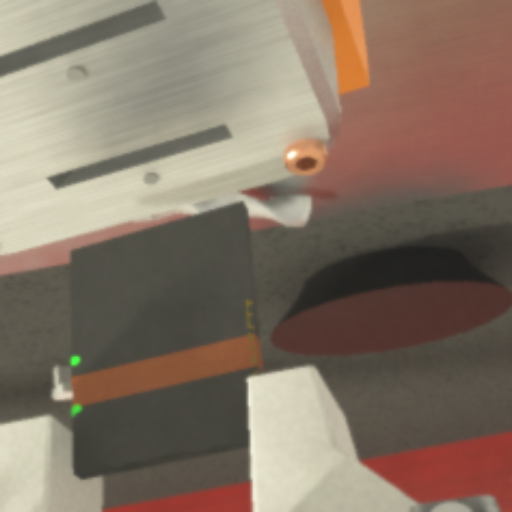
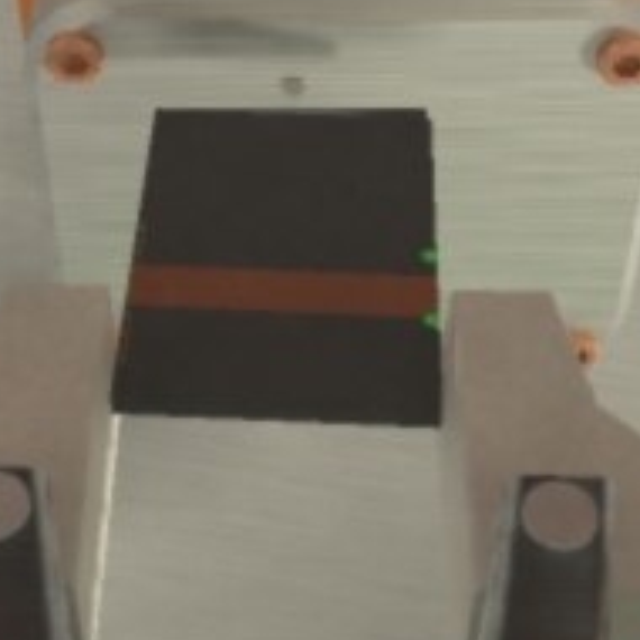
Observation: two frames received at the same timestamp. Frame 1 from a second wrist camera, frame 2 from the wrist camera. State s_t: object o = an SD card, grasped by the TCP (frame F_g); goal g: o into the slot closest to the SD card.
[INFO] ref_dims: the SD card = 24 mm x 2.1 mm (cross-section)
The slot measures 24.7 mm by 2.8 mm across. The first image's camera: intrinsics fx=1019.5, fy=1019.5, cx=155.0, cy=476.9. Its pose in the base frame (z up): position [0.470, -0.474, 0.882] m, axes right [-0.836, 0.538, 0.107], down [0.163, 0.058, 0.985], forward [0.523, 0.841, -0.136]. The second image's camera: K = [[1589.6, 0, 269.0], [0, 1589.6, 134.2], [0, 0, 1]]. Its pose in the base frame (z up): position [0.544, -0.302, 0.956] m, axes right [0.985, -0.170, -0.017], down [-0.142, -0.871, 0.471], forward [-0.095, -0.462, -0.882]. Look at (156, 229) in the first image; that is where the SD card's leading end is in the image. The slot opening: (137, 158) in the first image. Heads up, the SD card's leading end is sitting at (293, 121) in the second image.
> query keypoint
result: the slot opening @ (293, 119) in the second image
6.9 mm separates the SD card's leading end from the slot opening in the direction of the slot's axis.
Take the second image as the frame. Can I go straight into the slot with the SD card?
No. Move the SD card 5.9 mm away from the viewer. Then guide it straight in.

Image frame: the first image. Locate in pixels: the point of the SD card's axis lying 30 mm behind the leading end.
(167, 444)

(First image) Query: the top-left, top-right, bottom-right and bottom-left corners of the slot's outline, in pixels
(45, 177), (225, 123), (233, 137), (56, 189)

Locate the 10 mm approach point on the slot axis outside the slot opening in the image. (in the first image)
(137, 225)

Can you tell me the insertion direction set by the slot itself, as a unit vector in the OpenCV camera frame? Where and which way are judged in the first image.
[-0.01, -0.93, 0.36]

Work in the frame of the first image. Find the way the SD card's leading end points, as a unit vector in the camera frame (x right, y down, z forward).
[-0.04, -0.93, 0.36]

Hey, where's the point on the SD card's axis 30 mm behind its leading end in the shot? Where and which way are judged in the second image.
(276, 392)

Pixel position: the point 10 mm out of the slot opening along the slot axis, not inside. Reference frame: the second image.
(293, 194)

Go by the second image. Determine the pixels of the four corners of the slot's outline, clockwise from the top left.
(160, 107), (427, 108), (426, 131), (161, 130)

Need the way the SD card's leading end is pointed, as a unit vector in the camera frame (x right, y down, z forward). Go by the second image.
[0.05, -0.67, 0.74]

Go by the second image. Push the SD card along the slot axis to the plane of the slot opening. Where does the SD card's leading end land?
(293, 70)

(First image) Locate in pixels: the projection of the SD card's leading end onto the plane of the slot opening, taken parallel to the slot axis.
(156, 184)
